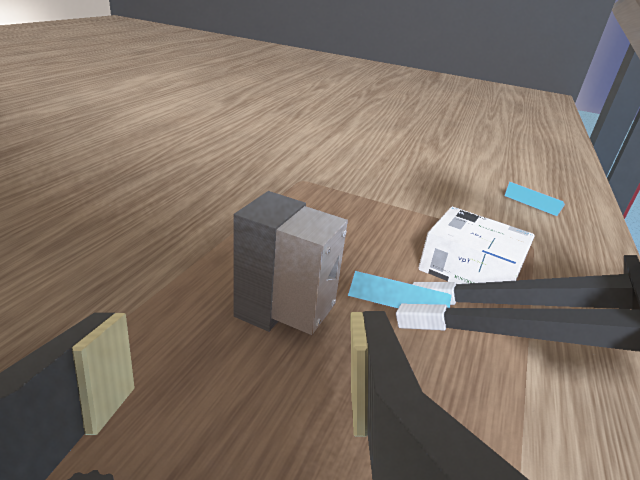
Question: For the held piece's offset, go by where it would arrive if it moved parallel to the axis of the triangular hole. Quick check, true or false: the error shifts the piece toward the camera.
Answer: False
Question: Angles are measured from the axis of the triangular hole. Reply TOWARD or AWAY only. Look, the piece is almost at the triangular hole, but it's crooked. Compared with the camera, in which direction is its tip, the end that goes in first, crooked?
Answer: TOWARD
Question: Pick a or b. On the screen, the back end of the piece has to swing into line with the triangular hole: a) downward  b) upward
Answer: a
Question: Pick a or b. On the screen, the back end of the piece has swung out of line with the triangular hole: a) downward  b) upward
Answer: b
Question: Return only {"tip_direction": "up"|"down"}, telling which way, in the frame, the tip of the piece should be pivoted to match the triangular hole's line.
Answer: {"tip_direction": "up"}
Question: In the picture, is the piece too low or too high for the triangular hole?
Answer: It's too low in the picture.
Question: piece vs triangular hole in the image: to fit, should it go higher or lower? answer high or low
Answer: high
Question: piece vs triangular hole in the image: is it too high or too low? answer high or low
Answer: low
